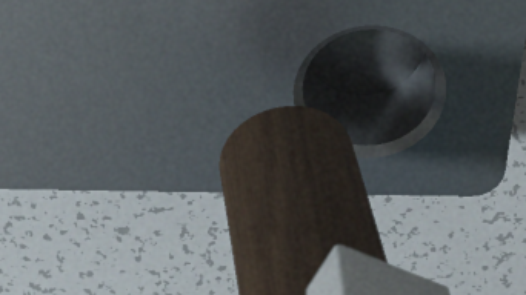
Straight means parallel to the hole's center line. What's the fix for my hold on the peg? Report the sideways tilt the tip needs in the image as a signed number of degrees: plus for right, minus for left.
7°
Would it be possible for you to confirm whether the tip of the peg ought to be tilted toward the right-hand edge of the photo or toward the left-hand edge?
It ought to be tilted toward the right-hand edge.
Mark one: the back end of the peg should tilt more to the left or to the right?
left
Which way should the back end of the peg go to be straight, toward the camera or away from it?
Toward the camera, by 4°.
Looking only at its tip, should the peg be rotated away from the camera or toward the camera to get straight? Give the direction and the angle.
Away from the camera, 4°
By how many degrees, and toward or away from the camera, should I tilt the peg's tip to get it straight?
4 degrees, away from the camera.
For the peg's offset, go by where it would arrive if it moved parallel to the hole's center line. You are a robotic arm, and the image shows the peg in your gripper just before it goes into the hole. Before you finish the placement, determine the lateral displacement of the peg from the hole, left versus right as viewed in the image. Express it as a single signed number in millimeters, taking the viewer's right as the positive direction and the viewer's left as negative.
-10.9 mm
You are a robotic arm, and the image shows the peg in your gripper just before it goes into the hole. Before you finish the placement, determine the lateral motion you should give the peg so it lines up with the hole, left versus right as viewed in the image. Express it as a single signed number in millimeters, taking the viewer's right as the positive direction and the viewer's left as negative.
+10.9 mm
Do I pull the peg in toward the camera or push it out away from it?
Push it out away from the camera, 0.8 mm.
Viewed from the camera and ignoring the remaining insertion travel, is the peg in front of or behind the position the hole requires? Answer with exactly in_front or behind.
in_front
